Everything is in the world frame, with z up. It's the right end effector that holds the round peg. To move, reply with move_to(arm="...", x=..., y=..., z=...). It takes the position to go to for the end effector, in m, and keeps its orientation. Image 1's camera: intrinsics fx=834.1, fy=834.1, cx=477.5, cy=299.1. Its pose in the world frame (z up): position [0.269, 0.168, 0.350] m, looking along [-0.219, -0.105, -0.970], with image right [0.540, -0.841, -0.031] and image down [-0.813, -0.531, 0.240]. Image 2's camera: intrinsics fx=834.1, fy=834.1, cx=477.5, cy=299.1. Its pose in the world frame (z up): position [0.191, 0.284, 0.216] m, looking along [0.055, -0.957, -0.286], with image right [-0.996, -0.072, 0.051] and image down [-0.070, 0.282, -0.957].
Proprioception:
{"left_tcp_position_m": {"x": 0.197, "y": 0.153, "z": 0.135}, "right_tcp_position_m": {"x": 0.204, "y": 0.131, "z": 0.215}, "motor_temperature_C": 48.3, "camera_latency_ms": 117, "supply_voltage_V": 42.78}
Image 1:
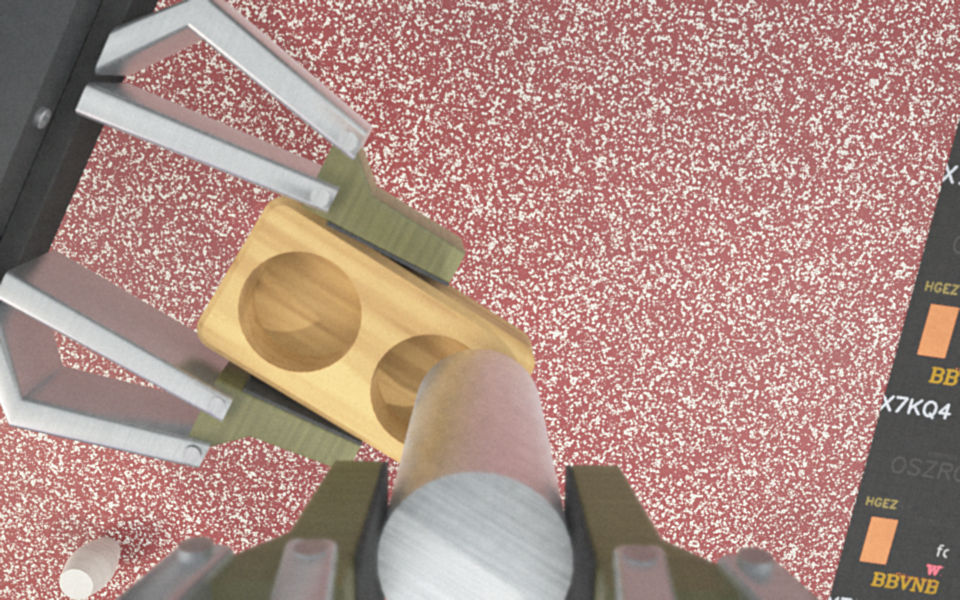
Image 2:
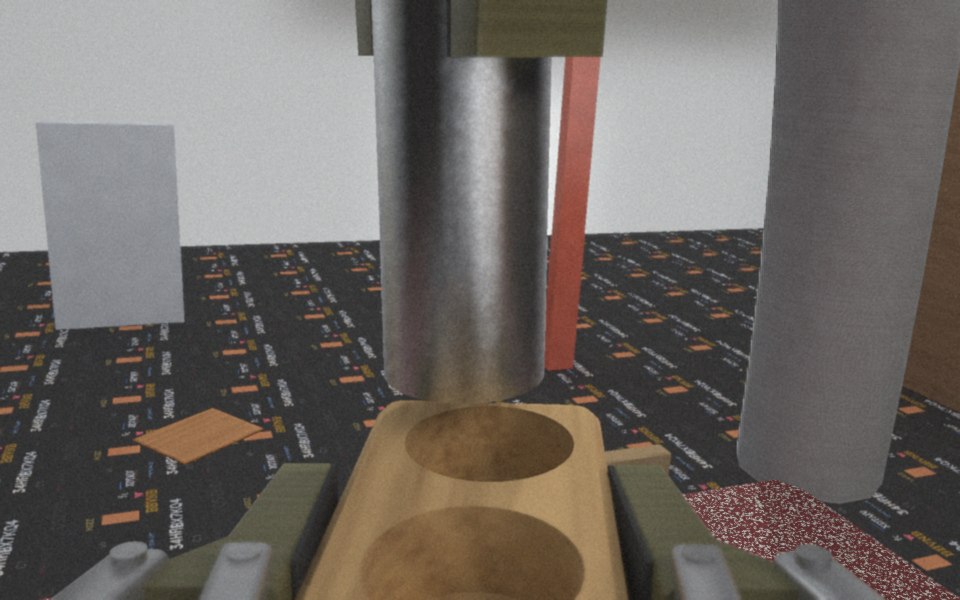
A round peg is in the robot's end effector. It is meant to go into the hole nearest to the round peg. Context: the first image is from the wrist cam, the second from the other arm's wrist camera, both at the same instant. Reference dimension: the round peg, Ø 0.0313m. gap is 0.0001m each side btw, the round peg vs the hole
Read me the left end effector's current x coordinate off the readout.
0.197 m
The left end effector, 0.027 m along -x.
move_to(arm="left", x=0.170, y=0.153, z=0.135)
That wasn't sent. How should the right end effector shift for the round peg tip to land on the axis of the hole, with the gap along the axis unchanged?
move_to(arm="right", x=0.198, y=0.142, z=0.215)
